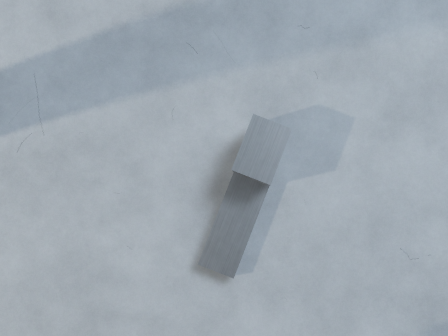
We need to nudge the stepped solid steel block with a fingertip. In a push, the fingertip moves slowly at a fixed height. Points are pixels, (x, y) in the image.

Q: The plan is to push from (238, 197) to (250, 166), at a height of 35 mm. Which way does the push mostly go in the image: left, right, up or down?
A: up

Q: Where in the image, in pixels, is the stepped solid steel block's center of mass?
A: (251, 177)

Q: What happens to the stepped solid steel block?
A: It slides along with almost no turn.
